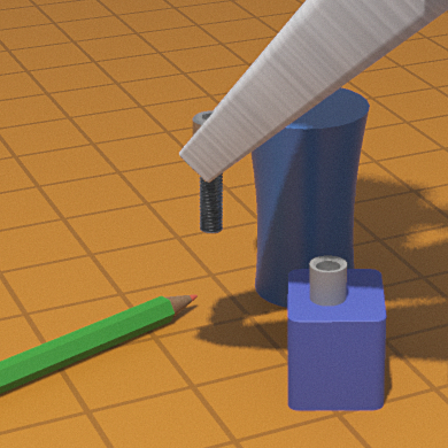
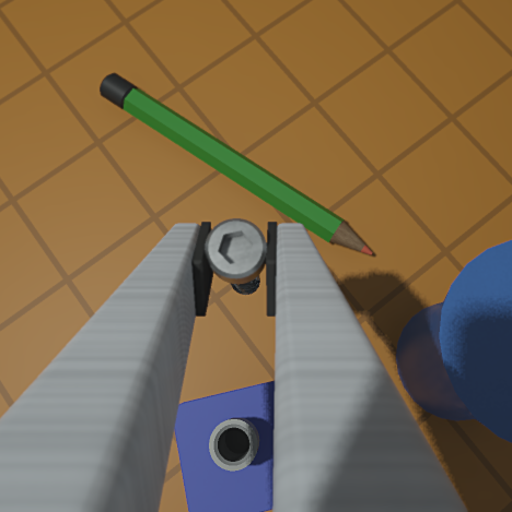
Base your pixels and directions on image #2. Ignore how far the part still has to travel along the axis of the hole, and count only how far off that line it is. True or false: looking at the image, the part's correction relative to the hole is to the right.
False
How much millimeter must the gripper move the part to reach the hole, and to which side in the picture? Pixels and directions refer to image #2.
3 mm to the left
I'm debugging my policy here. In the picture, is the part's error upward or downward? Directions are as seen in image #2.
Upward
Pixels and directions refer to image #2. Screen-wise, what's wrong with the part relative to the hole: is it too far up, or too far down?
It's too far up on the screen.
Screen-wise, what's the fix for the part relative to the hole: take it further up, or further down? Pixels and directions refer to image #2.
Take it further down on the screen.
